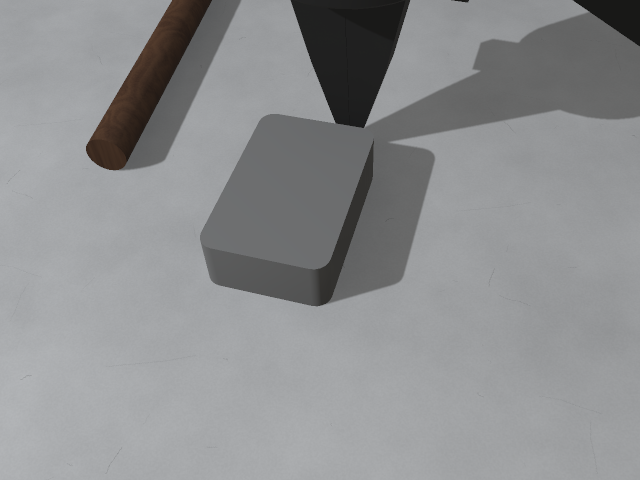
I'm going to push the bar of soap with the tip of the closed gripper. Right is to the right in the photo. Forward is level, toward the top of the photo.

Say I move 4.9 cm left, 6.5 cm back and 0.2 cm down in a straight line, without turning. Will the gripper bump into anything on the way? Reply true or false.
true
